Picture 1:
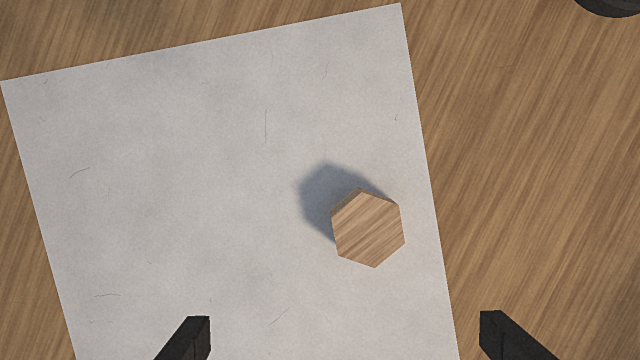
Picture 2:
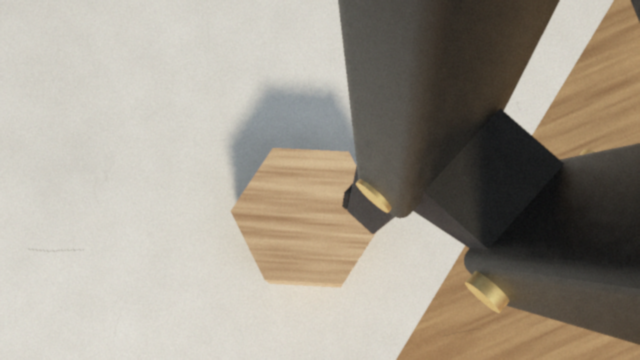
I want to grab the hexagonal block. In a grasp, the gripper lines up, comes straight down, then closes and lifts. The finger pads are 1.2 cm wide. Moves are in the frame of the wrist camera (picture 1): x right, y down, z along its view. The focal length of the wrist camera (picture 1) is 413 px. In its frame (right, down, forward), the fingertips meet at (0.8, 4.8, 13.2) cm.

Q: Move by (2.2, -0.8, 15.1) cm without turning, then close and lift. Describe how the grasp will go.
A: It's held firmly, and lifts cleanly.

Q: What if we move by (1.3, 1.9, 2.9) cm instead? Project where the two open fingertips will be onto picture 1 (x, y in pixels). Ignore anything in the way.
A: (264, 355) and (484, 351)
